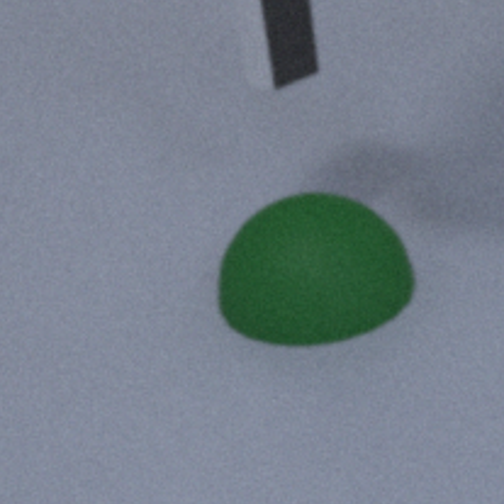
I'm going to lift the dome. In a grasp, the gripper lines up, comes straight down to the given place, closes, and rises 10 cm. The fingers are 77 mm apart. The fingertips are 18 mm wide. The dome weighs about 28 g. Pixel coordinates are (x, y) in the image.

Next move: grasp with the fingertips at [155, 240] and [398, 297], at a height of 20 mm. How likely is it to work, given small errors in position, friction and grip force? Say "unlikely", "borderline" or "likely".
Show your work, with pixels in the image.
Way in: clear.
The fingers overlap it by 6 mm from their tips.
They meet a corner or a slope.
That's too steep for friction to hold.
Answer: unlikely
